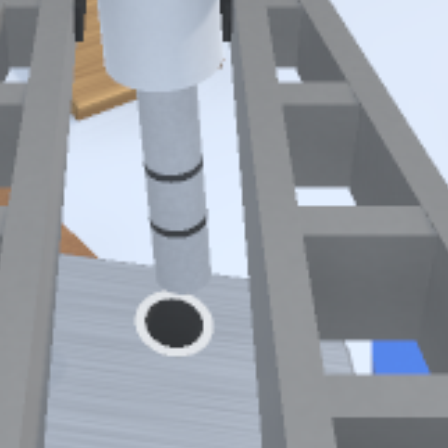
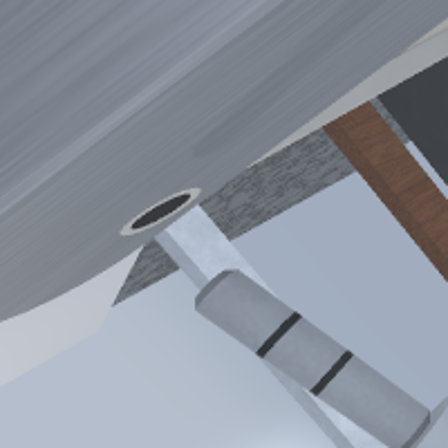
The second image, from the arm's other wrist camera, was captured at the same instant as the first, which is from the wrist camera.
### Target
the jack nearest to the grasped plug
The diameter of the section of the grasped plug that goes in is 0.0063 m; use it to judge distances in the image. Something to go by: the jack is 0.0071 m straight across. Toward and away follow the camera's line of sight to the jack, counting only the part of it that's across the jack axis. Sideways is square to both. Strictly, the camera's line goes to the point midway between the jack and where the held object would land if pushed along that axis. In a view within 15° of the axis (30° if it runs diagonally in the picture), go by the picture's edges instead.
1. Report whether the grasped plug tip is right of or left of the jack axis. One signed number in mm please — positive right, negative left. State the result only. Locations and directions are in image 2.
-1.2
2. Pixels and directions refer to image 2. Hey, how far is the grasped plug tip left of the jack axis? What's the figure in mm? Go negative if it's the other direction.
1.2
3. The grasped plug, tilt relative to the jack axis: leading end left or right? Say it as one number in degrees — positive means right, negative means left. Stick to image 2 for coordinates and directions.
-13
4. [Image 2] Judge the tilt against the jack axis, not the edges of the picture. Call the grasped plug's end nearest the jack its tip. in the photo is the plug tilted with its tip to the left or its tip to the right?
left
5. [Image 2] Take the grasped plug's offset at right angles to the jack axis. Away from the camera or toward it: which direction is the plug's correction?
Away from the camera.
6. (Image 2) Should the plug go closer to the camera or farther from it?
Farther
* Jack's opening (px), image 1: [174, 322]
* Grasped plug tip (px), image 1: [183, 280]
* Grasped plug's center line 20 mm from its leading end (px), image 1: [171, 137]
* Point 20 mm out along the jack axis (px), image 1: [194, 206]
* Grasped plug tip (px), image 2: [210, 284]
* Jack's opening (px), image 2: [161, 211]
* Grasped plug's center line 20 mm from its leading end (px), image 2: [352, 387]
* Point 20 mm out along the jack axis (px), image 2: [275, 342]
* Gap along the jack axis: 10.4 mm
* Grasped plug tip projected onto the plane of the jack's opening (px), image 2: [148, 214]
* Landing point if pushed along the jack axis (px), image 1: [173, 338]
